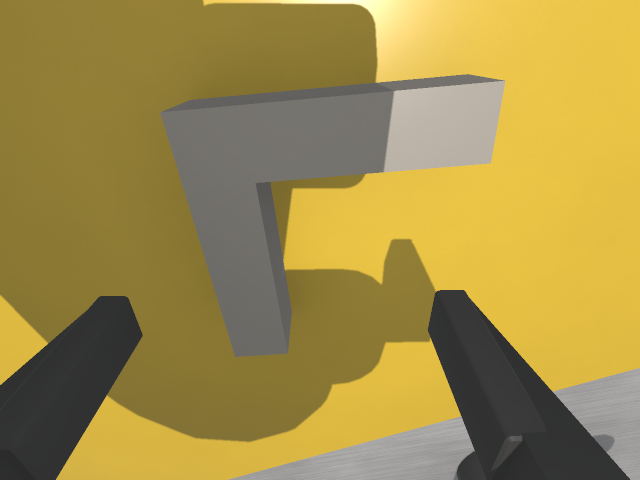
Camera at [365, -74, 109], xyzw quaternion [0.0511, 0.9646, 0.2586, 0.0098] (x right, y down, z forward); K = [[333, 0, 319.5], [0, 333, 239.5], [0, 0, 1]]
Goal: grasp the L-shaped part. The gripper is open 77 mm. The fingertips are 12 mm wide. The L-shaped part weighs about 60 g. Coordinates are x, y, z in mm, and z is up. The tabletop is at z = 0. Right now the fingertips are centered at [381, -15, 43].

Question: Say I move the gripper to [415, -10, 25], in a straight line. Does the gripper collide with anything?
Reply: No

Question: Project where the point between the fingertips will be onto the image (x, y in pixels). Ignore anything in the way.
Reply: [185, 295]

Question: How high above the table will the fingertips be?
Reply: 25 mm
